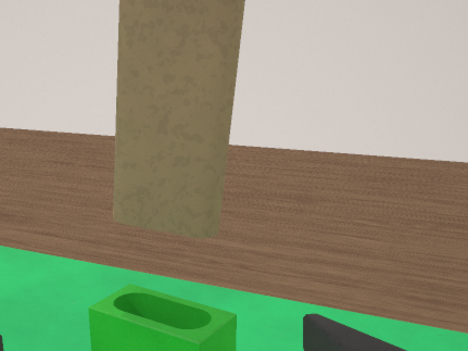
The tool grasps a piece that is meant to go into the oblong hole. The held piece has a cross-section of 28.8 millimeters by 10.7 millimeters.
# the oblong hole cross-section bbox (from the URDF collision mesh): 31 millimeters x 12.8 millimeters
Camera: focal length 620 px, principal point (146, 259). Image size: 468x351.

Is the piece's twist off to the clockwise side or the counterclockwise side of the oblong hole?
counterclockwise
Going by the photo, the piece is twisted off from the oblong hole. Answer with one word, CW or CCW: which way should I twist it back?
CW
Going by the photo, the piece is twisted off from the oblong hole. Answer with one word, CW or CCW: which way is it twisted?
CCW
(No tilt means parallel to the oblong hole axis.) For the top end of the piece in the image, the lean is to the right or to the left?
right
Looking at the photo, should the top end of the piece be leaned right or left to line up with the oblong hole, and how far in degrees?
Left, 5°
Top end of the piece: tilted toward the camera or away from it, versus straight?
Toward
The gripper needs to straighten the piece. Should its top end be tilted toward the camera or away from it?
away
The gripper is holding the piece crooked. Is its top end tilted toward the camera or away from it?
toward
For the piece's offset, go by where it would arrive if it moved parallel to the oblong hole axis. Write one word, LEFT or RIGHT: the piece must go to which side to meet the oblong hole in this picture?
LEFT
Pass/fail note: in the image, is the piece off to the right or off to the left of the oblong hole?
Off to the right
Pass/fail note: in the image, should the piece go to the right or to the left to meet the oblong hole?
To the left
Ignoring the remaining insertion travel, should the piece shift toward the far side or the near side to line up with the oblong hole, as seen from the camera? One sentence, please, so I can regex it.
It should shift toward the far side.
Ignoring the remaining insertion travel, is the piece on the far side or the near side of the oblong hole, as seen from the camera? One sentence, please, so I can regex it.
It is on the near side.
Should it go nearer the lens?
No
